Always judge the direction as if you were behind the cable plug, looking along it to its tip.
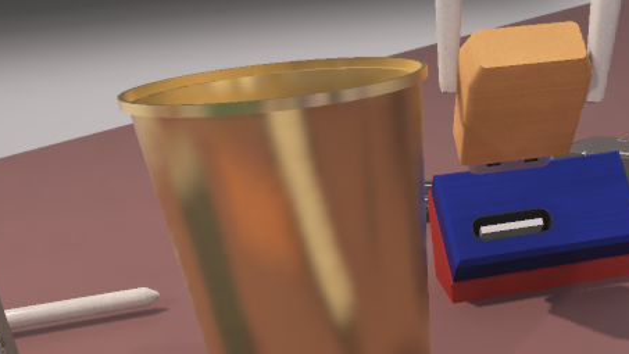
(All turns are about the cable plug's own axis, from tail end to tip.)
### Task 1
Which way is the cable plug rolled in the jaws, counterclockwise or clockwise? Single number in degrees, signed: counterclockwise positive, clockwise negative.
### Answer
12
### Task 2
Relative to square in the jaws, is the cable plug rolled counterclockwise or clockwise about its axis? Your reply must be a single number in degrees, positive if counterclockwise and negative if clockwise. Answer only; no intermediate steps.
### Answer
12
